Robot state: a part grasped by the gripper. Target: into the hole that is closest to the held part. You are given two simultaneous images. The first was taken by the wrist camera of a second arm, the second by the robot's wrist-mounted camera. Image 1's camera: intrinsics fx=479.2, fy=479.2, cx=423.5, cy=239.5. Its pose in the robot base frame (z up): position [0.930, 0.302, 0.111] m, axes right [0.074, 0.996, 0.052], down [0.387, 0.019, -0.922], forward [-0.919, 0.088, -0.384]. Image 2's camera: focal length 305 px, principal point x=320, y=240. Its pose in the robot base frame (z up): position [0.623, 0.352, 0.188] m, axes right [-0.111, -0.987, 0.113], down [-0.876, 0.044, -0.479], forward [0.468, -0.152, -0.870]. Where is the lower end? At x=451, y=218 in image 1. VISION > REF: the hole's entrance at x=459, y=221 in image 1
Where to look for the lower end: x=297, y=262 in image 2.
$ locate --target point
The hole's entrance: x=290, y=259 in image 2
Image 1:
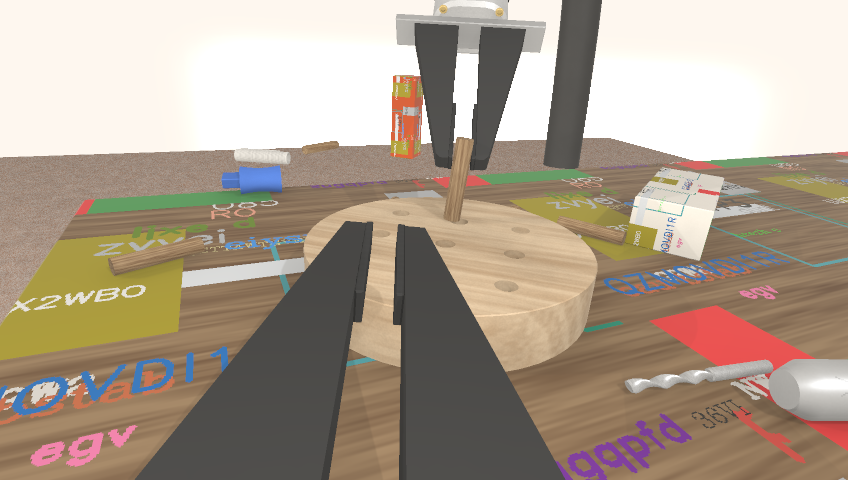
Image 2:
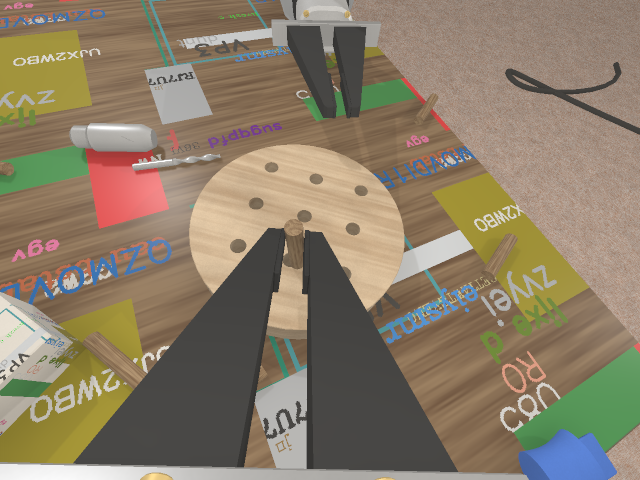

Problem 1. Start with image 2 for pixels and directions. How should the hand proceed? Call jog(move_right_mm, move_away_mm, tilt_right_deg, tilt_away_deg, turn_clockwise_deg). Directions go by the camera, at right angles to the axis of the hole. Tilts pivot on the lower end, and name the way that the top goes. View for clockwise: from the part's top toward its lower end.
jog(-4.1, 1.4, 5, 3, 0)
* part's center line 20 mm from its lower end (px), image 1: x=457, y=181
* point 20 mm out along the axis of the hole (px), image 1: x=462, y=184
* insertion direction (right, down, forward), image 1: [-0.05, 0.92, 0.38]
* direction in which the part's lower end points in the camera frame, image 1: [-0.14, 0.93, 0.34]
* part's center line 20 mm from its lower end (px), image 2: x=295, y=247
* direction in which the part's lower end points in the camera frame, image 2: [-0.02, 0.44, 0.90]
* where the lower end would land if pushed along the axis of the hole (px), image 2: x=297, y=262
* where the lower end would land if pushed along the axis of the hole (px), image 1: x=451, y=219
